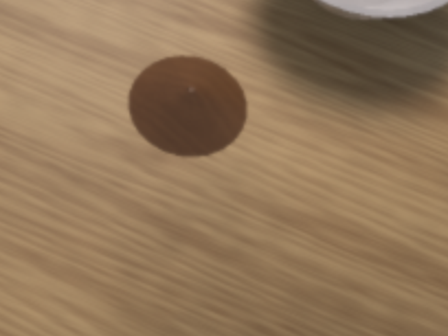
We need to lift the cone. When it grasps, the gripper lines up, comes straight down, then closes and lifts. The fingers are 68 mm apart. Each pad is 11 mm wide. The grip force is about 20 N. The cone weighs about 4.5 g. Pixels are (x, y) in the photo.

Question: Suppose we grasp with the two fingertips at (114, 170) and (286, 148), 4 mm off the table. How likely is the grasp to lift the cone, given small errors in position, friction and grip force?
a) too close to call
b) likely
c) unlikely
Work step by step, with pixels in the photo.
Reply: Way in: clear.
Between the pads: nothing. They close 3 mm short of it.
Answer: c
